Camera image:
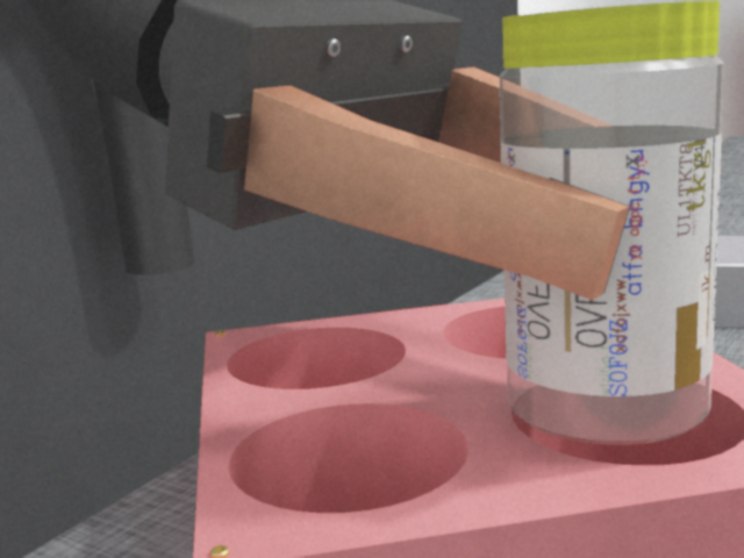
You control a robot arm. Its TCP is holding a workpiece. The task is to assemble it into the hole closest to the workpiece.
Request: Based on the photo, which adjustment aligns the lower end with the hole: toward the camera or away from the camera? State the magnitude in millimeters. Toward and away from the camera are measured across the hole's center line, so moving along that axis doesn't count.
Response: Away, 4.3 mm
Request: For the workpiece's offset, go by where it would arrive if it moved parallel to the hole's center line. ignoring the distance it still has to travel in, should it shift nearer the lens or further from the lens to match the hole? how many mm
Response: further from the lens, 4.3 mm
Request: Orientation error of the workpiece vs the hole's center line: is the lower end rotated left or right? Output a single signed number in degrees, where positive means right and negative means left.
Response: 0
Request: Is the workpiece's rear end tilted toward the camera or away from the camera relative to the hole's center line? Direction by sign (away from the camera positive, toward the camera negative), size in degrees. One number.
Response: 0
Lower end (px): (605, 404)
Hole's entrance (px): (626, 412)
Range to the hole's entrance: 24.9 cm
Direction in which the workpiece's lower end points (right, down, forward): [0.06, 0.97, 0.25]
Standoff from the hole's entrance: 3.9 mm
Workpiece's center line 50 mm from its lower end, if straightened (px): (606, 225)
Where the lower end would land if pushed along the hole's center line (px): (605, 418)
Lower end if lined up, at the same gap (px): (626, 399)
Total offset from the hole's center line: 6.9 mm
